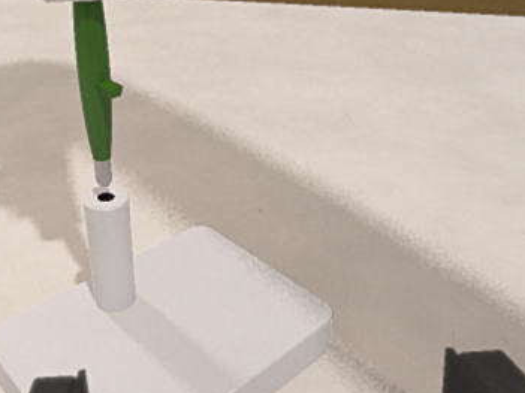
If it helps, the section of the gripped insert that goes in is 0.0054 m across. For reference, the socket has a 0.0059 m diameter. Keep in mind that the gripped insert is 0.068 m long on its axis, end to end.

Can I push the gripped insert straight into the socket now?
Yes. It's lined up and straight, so slide it straight in.

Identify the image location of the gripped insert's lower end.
(104, 184)

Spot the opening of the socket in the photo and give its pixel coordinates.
(105, 197)

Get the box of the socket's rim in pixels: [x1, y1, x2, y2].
[96, 192, 114, 202]

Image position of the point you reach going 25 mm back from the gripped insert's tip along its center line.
(97, 113)

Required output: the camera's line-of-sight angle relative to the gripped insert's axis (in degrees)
58.4 degrees

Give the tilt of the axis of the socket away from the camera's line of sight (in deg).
57.8 degrees

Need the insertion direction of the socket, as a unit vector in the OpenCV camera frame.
[0.03, 0.84, 0.55]

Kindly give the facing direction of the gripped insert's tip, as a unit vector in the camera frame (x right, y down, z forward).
[0.02, 0.83, 0.56]

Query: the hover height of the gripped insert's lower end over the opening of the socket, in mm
5.2 mm

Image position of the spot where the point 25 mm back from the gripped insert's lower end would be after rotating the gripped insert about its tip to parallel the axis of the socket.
(97, 112)
